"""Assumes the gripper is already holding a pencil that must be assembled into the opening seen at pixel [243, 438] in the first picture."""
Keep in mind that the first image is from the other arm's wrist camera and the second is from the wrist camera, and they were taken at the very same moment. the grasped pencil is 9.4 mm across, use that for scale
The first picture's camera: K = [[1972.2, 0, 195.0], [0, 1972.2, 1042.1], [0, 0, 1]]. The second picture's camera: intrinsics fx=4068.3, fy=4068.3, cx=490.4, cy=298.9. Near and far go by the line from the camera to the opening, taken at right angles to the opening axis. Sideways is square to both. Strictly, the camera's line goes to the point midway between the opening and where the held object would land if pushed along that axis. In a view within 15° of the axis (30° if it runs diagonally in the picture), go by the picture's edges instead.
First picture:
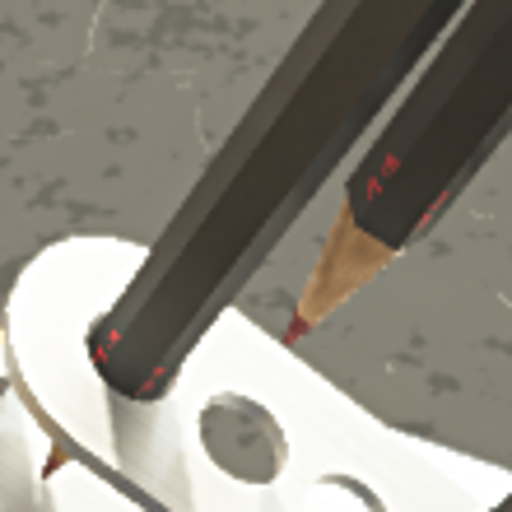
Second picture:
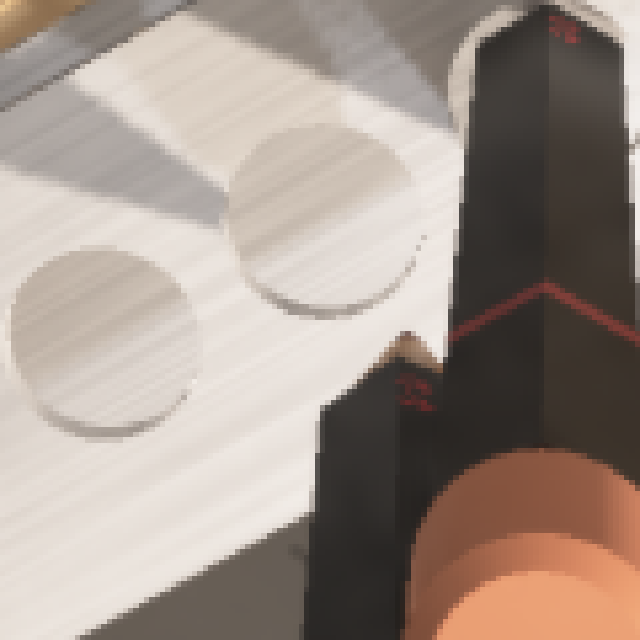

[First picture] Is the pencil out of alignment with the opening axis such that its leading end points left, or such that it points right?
right
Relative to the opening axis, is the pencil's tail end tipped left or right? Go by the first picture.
left
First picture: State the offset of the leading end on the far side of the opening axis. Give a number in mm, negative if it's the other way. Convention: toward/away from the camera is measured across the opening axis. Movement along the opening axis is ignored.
5.9
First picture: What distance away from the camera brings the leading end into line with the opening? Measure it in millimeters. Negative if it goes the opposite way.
-5.9
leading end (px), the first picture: (286, 342)
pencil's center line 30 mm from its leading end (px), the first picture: (436, 142)
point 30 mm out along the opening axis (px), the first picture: (394, 264)
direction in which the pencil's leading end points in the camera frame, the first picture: [-0.42, 0.31, 0.85]
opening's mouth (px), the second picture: (323, 222)
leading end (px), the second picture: (407, 339)
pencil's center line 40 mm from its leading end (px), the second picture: (407, 569)
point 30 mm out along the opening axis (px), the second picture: (288, 373)
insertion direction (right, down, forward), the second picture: [0.02, -0.26, 0.96]
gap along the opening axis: 8.4 mm
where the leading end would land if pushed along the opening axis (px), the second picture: (413, 298)
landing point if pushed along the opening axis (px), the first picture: (248, 388)
